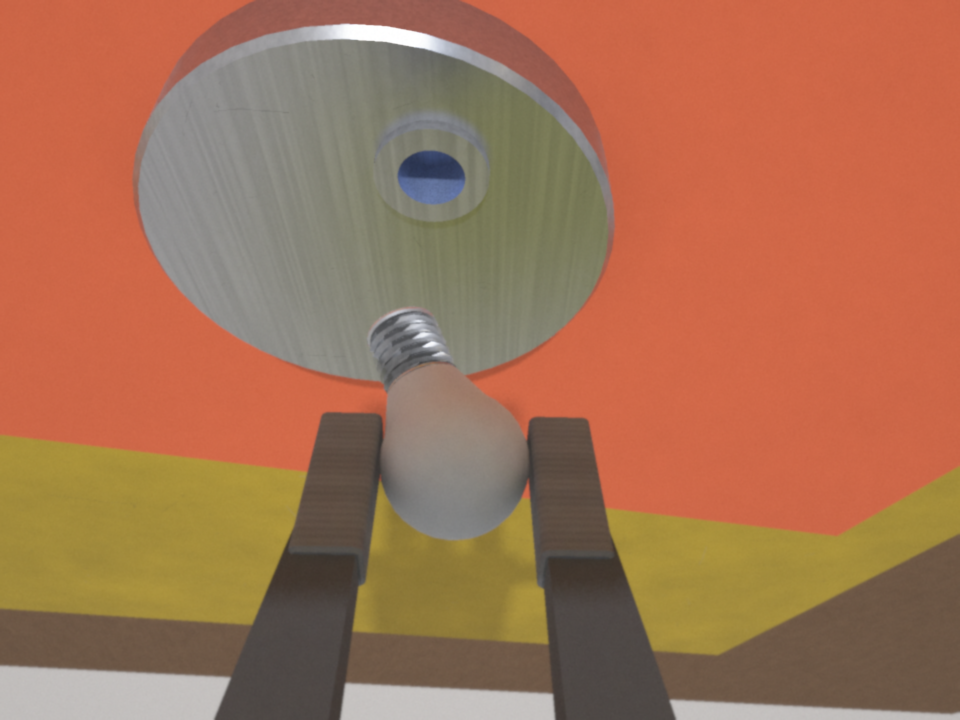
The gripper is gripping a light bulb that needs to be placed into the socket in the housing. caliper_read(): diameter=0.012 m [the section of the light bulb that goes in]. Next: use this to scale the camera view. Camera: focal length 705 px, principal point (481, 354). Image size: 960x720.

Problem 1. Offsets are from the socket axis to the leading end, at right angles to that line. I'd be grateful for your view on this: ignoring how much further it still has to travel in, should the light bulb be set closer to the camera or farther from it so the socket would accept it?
closer
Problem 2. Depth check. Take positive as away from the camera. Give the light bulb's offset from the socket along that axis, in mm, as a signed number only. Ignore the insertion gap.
+2.4
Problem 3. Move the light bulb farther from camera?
No
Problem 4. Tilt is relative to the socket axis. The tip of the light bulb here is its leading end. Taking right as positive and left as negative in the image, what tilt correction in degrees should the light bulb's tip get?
22°
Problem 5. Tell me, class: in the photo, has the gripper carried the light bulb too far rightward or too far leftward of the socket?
It has carried it too far leftward.
